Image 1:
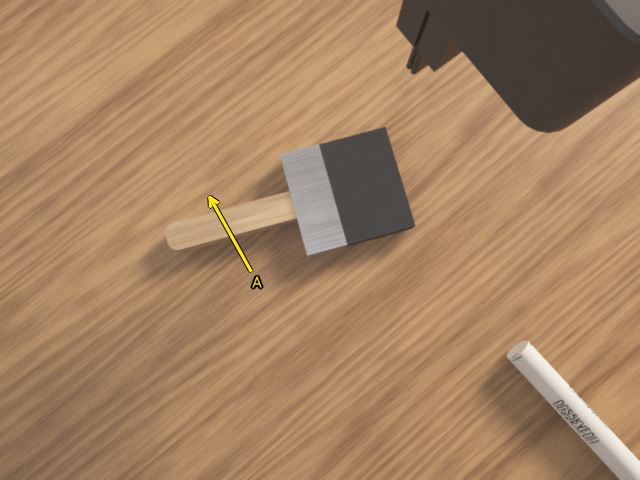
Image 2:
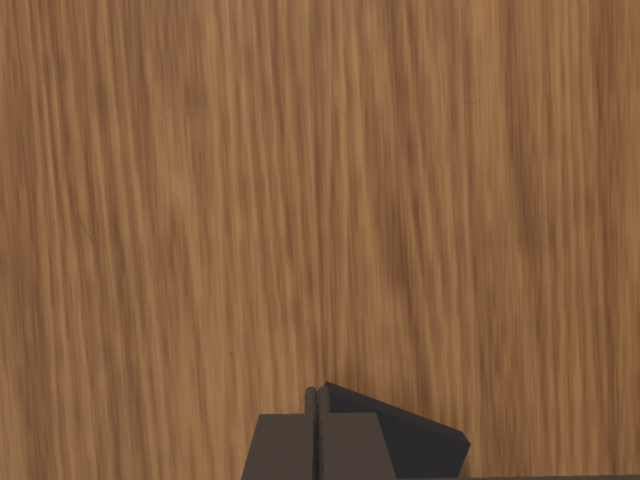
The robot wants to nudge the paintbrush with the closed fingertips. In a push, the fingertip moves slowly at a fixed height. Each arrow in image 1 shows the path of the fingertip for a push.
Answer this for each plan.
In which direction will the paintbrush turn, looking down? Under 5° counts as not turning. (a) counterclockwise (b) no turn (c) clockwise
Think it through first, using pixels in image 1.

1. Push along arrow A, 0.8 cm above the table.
Center of mass: (311, 201)
Path: (250, 270) to (210, 197)
Looking along the push, its line passes 5.6 cm left of the center of mass.
Pushing on the left turns it clockwise.
Answer: c
